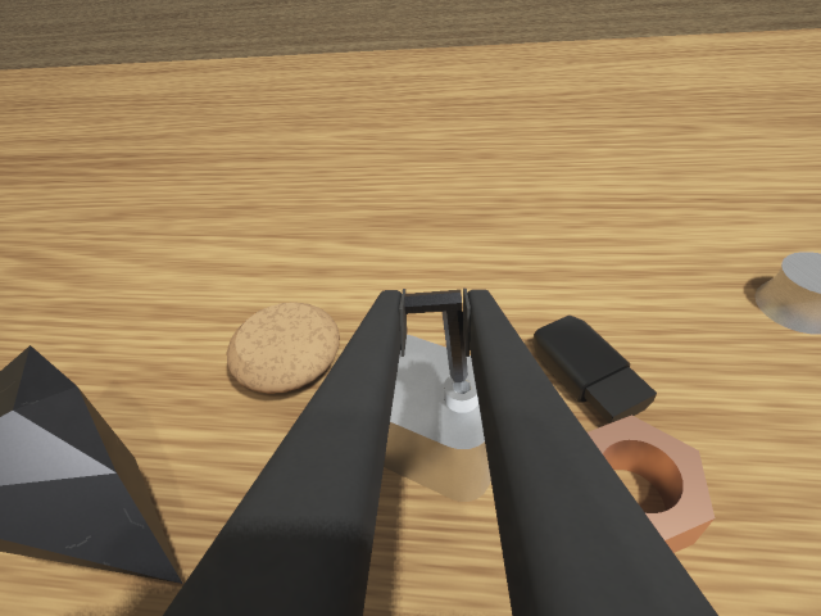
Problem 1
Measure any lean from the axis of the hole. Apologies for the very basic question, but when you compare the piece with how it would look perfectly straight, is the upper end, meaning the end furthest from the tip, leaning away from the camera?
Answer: No

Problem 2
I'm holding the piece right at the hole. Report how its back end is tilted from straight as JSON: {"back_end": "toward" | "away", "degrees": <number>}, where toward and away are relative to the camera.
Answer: {"back_end": "toward", "degrees": 2.7}

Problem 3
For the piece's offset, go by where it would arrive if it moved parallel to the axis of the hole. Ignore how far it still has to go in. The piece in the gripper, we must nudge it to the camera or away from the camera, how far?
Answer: Away from the camera, 1.9 mm.

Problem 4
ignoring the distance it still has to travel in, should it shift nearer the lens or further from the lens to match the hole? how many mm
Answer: further from the lens, 1.9 mm

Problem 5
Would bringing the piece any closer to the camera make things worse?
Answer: Yes

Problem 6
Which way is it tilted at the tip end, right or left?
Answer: right

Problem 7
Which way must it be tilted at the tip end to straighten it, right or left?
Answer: left

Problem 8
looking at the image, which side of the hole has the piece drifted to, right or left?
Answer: left
